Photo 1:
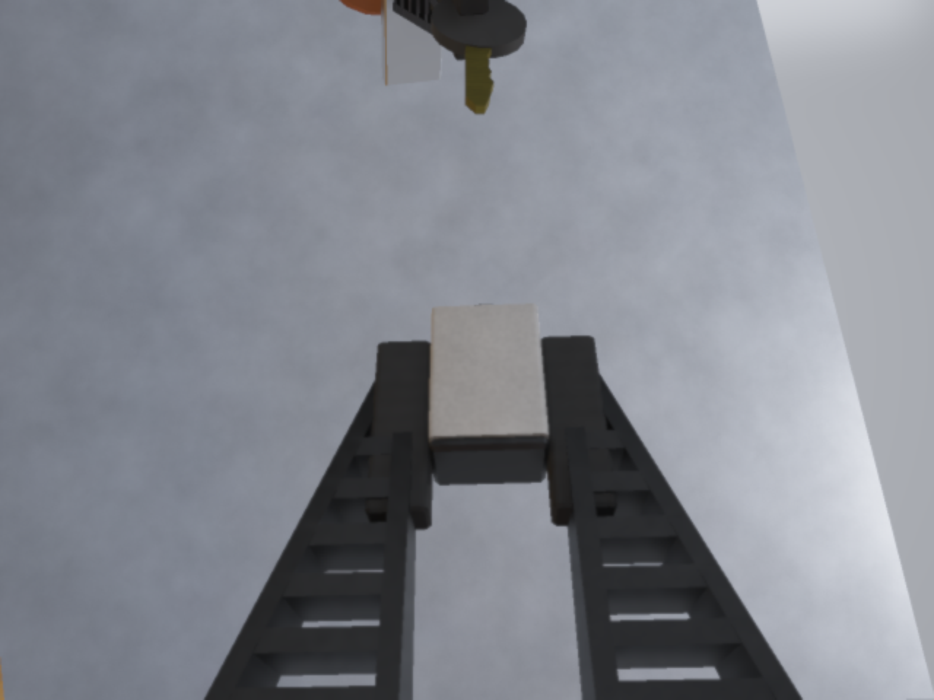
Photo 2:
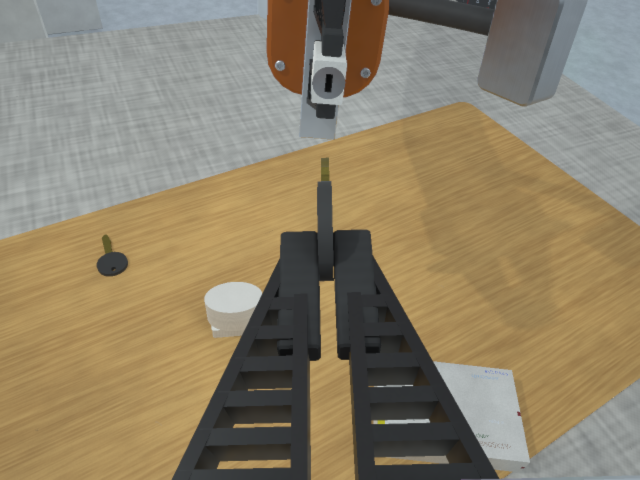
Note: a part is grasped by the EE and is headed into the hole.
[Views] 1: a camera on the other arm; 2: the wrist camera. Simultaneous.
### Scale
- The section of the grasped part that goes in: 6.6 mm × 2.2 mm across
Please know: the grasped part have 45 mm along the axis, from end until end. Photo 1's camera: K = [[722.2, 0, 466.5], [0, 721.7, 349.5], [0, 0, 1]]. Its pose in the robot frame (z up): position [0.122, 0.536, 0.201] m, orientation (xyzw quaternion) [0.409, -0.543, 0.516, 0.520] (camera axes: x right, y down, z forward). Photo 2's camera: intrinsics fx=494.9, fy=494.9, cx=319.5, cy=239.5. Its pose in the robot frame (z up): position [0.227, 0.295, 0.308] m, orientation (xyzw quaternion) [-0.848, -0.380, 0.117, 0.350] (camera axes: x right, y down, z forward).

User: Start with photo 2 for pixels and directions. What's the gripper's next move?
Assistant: Twist the part 6.9° clockwise, as seen from its rear end. Move the part 2 mm to the right and 1 mm further from the camera. Then guide it straight in.
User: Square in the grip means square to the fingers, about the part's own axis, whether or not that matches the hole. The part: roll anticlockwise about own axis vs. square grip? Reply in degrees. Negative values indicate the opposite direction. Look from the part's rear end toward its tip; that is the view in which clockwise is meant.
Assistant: 0.0
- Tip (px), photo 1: x=480, y=110
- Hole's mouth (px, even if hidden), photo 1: x=485, y=328
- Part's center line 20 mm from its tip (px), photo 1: x=479, y=56
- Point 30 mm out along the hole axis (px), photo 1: x=481, y=199
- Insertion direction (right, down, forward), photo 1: [0.01, 0.82, -0.58]
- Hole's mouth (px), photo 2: x=328, y=83
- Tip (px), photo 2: x=325, y=160
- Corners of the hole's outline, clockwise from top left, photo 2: x=326, y=73, x=333, y=74, x=331, y=92, x=324, y=92
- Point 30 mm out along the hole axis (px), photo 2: x=330, y=117
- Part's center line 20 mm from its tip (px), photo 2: x=325, y=199
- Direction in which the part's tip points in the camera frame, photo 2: [0.00, -0.62, 0.79]
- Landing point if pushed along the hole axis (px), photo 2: x=322, y=81
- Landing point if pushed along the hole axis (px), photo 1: x=488, y=337
